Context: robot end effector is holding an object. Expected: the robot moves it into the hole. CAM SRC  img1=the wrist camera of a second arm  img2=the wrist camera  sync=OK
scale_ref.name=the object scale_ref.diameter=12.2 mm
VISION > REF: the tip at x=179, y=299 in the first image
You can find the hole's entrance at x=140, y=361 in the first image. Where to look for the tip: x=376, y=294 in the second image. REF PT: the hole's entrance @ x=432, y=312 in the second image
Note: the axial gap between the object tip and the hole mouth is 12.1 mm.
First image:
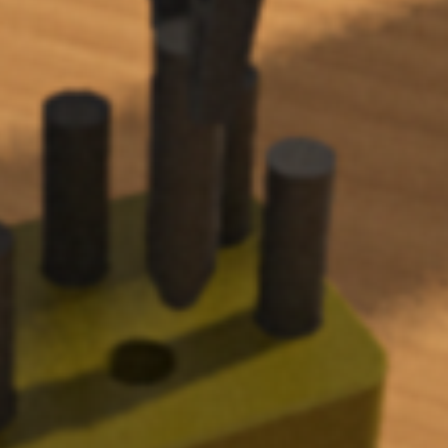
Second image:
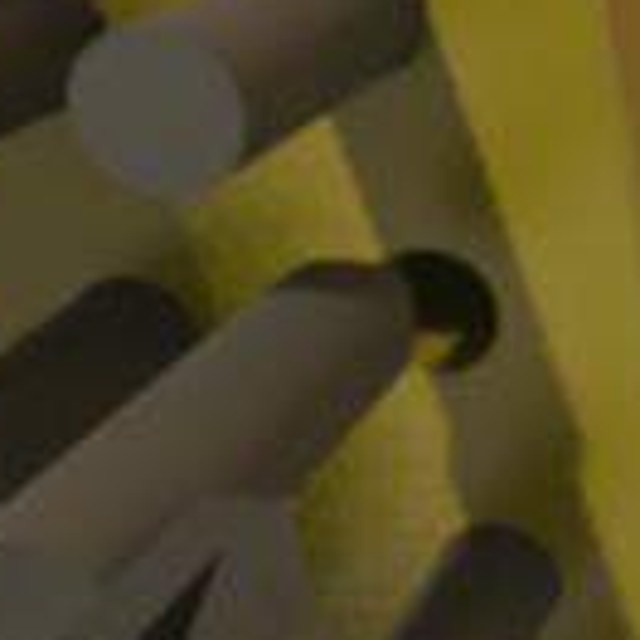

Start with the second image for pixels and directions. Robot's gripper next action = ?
Move the object 7 mm down in the image. Then push it straight in.
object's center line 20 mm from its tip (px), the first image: x=183, y=203
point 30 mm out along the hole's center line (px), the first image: x=144, y=220
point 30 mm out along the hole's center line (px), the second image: x=296, y=458
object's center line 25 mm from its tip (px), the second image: x=243, y=422
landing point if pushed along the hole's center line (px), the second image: x=426, y=246
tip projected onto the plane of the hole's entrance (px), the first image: x=176, y=354
